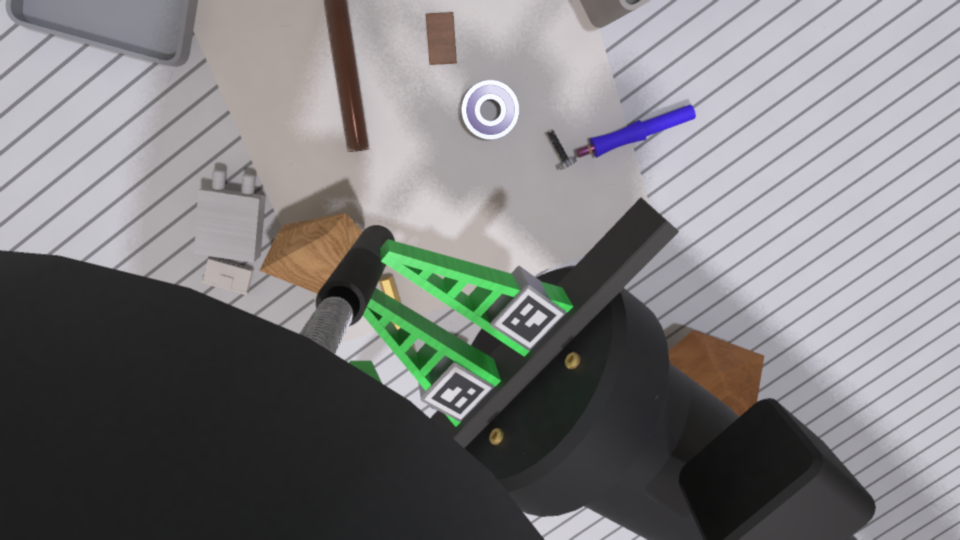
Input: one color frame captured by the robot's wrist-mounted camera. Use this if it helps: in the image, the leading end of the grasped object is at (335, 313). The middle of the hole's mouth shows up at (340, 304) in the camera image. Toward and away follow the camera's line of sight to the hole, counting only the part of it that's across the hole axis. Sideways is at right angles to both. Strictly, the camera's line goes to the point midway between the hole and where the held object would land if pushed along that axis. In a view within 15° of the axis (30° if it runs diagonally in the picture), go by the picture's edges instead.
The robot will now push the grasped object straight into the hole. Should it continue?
Yes. It's lined up and straight, so push it straight in.
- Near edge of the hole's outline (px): (349, 288)
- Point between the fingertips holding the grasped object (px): (295, 381)
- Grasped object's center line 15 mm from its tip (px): (319, 339)
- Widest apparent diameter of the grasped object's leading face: 35 px
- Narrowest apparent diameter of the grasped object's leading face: 32 px
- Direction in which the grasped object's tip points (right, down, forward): [-0.03, -0.28, 0.96]
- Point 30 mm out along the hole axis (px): (307, 359)
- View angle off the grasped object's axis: 24 degrees
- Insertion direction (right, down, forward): [-0.03, -0.28, 0.96]
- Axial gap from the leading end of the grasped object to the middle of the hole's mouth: 5.7 mm
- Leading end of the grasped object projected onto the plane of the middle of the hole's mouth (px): (340, 304)
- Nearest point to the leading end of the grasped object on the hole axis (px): (335, 313)
